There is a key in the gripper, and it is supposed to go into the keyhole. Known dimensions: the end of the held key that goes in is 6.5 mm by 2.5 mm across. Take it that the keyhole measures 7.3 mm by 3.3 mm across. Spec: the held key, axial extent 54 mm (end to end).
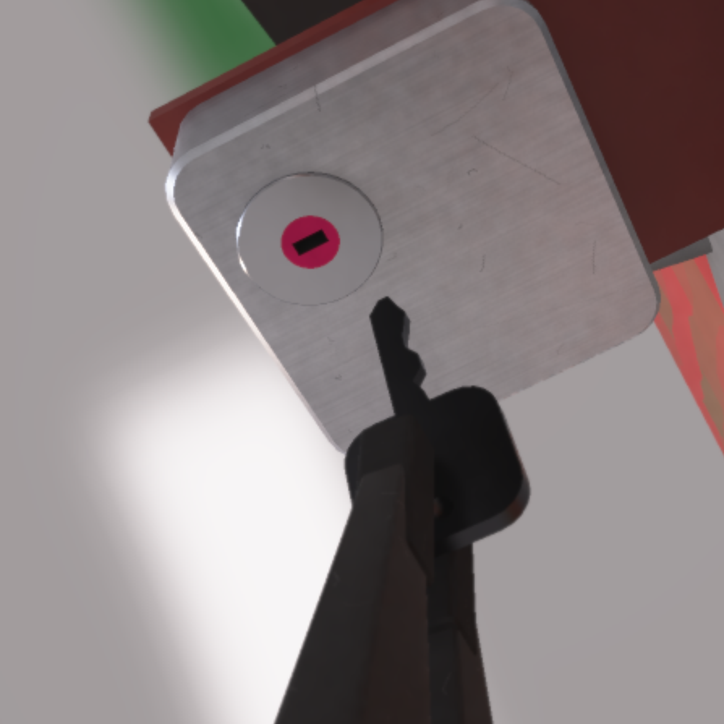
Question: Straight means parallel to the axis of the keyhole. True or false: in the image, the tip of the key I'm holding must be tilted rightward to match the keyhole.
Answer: True

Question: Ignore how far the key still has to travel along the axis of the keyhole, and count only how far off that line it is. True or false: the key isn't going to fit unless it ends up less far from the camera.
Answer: False

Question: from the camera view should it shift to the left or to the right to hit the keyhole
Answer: to the left

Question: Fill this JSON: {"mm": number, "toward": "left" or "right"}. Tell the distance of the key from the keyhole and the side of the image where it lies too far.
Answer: {"mm": 13.0, "toward": "right"}

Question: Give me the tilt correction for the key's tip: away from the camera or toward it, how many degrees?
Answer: Away from the camera, 10°

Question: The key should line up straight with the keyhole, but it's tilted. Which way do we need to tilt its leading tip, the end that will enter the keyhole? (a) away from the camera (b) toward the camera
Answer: a

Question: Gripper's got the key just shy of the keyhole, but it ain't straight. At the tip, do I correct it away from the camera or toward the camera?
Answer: Away
